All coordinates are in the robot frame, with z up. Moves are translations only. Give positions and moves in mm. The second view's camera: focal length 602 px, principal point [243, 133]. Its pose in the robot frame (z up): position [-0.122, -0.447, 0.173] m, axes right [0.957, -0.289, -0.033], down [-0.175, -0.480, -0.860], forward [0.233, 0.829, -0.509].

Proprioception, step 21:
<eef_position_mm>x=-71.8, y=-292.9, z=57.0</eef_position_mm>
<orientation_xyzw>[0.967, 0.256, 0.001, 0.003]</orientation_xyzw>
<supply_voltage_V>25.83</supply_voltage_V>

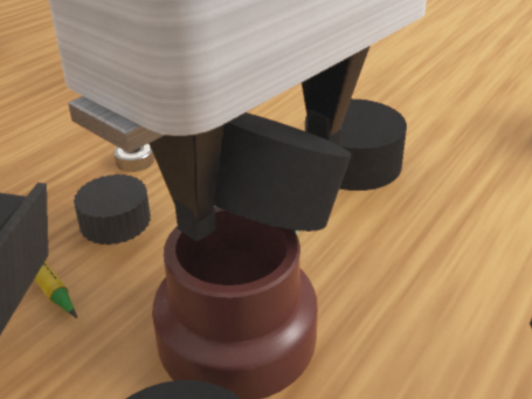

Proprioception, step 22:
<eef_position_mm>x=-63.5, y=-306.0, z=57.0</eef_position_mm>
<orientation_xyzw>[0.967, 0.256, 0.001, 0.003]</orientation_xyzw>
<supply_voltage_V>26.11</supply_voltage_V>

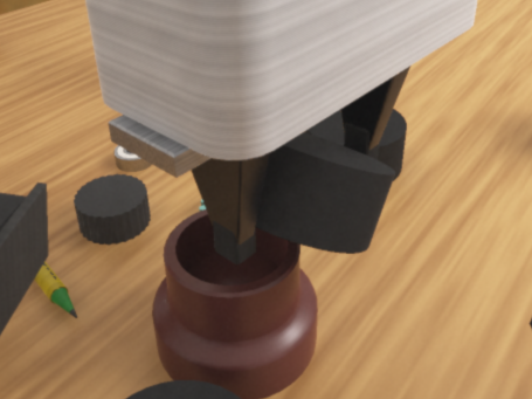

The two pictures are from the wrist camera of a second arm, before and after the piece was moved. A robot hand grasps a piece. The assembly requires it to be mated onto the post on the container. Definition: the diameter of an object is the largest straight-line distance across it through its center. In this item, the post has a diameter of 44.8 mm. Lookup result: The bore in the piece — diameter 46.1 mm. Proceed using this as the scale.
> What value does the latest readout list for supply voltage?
26.11 V
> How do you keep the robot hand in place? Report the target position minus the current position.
x=0.0, y=0.0, z=0.0
